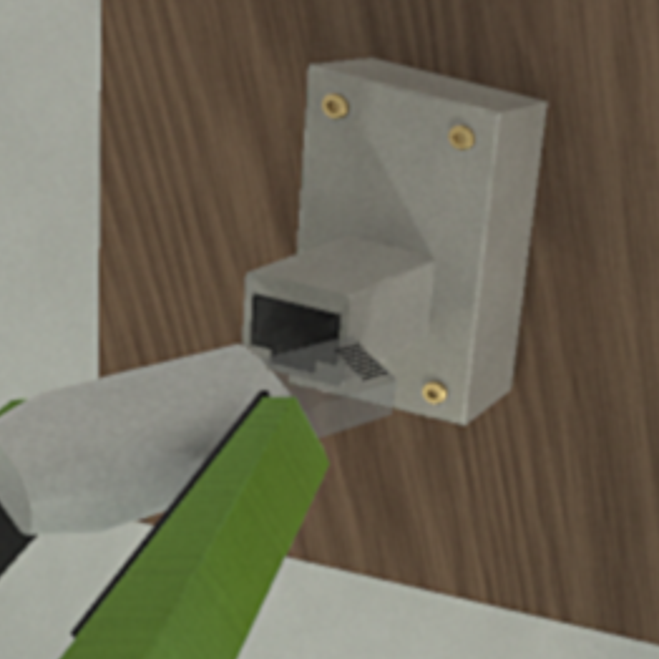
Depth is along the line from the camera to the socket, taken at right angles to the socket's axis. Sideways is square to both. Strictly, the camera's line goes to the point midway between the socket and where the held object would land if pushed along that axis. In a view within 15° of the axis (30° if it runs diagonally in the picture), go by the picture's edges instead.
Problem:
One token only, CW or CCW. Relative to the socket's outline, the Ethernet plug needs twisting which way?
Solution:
CCW

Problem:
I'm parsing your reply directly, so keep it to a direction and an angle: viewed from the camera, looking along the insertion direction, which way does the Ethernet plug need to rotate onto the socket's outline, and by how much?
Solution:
counterclockwise 13°

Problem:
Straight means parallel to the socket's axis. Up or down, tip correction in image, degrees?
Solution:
Up 13°

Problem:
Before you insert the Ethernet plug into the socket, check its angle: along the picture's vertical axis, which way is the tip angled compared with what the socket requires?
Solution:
Down

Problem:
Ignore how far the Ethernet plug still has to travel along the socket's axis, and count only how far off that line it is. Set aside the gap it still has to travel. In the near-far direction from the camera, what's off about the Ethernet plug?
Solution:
It's too near the camera.

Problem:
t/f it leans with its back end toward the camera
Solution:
false

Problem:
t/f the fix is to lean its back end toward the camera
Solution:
true

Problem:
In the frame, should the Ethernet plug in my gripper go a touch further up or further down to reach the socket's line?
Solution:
up

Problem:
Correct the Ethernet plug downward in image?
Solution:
No

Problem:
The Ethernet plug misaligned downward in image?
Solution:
Yes
